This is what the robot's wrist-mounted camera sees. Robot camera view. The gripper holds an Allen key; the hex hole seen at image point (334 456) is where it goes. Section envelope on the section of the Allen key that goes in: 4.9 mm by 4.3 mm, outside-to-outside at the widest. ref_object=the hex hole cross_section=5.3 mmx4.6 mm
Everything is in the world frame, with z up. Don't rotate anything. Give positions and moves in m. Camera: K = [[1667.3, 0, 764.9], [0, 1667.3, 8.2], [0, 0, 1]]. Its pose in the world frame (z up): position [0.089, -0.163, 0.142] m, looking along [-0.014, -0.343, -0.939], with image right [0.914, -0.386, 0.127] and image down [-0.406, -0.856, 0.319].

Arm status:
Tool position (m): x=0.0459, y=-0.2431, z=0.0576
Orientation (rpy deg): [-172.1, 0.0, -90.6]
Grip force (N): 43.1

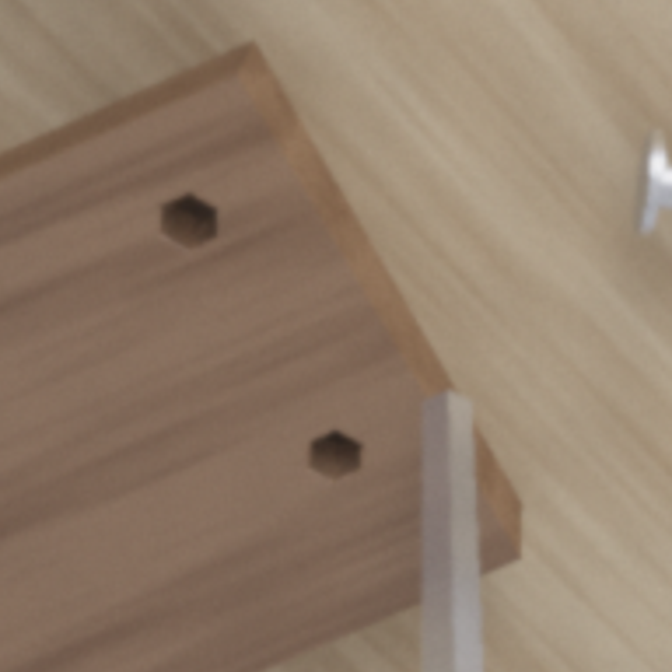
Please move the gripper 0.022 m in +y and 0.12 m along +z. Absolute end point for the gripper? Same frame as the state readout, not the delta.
x=0.0459, y=-0.2211, z=0.1776
